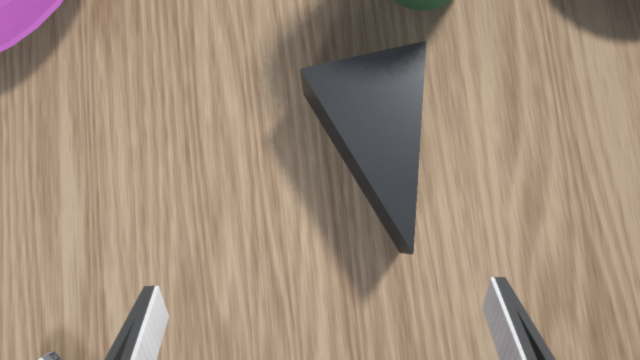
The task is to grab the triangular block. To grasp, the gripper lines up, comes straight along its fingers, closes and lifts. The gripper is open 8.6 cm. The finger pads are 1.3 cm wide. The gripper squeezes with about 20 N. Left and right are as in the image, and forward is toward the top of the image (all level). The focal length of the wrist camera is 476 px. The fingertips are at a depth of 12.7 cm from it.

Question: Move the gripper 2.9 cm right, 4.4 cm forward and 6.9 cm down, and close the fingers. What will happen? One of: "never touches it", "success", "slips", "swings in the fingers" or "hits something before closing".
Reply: never touches it

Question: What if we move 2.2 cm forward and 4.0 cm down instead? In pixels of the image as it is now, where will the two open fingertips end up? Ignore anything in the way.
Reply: (204, 223) and (444, 217)

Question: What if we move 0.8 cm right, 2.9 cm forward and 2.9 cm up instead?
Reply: (162, 176) and (563, 166)

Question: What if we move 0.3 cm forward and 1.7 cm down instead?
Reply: (183, 286) and (466, 278)

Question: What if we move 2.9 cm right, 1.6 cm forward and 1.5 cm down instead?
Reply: (278, 242) and (562, 234)

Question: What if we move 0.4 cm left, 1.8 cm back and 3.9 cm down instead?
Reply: (186, 342) and (436, 336)

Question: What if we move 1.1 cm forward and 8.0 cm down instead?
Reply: (225, 252) and (422, 247)
